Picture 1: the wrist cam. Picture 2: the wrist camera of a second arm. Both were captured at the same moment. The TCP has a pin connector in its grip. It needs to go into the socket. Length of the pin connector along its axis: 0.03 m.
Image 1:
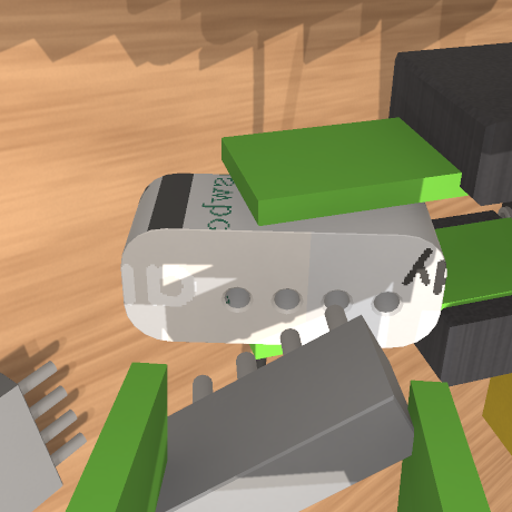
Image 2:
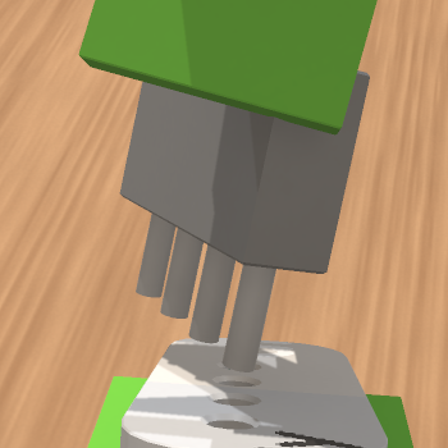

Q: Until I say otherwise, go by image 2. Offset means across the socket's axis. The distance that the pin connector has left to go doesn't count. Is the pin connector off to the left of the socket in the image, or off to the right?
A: It's off to the left.
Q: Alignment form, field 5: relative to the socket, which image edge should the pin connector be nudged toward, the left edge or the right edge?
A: Right edge
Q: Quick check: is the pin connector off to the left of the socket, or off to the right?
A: It's off to the left.
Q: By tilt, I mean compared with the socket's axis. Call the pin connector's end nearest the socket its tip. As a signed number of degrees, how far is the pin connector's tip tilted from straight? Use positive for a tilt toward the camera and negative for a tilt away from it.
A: -6°
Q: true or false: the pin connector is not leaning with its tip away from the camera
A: false
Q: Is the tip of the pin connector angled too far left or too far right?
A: Too far left
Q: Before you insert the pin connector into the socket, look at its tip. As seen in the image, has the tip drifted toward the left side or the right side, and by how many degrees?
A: The left side, 9 degrees
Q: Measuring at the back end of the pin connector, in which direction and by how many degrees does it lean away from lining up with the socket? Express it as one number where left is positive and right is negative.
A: -9°
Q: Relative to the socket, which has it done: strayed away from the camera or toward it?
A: away
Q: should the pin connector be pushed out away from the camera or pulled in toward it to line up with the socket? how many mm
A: pulled in toward the camera, 7.2 mm
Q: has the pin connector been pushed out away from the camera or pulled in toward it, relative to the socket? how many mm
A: pushed out away from the camera, 7.2 mm
